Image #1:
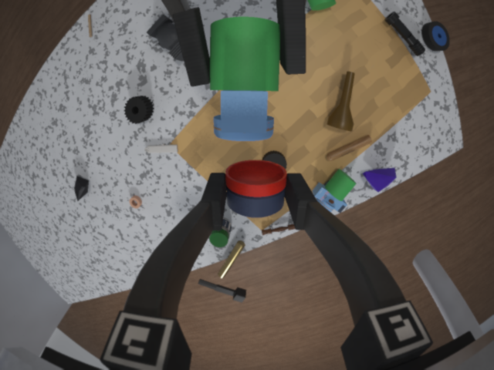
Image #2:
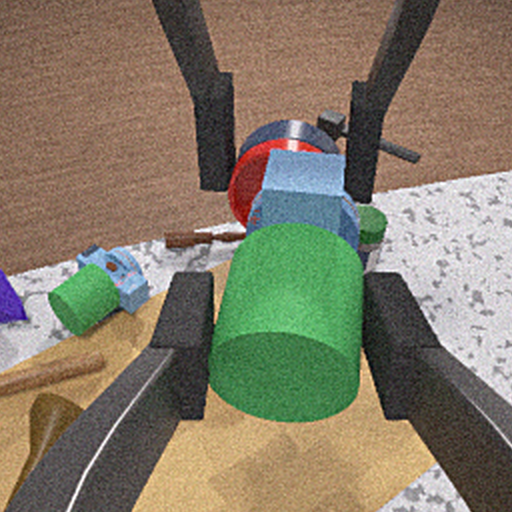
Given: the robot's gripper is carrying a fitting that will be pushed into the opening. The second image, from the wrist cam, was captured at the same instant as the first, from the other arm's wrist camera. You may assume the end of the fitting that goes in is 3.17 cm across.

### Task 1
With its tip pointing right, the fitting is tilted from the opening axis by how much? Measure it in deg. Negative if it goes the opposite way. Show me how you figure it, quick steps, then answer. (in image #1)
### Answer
Tip at (243, 134)
50 mm back along its center line: (245, 41)
If it were straight, that would be at (243, 40)
The difference has a component of 1.5 px right
At about 2.02 px/mm, that's 1.5 / 2.02 = 0.7 mm
Its back end leans asin(0.7 / 50) = 1° that way, so its tip points left
Final answer: -1

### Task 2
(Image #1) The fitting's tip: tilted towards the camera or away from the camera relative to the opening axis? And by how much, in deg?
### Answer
3° towards

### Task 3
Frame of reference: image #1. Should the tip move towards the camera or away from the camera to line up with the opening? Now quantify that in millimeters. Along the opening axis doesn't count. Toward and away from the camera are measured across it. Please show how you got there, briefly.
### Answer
Image #1: tip at (243, 134), opening at (256, 170)
Image #2: tip at (305, 217), opening at (284, 200)
Let g be the gap along the axis, d the offset away from image #1's camera, and s the offset to the right in image #1
s ≈ -7.7 mm
In image #1 it looks 19.5 mm out along the axis: 0.91 g + 0.41 d + 0.01 s = 19.5
In image #2 it looks 3.9 mm out along the axis: 0.57 g + 0.82 d + 0.06 s = 3.9
Solving: g = 27.8 mm, d = -14.0 mm
Final answer: 14.0 mm away
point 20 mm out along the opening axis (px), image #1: (256, 141)
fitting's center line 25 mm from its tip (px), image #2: (296, 277)
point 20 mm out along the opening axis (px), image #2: (278, 235)
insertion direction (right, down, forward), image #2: [0.13, -0.73, 0.67]
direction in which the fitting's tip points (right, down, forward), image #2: [0.14, -0.76, 0.63]
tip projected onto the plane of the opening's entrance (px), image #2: (310, 167)
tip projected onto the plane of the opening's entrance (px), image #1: (243, 180)

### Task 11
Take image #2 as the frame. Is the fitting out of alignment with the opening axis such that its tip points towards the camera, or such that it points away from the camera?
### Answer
towards

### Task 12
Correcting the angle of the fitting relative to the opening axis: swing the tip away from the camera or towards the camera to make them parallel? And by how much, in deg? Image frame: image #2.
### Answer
3° away
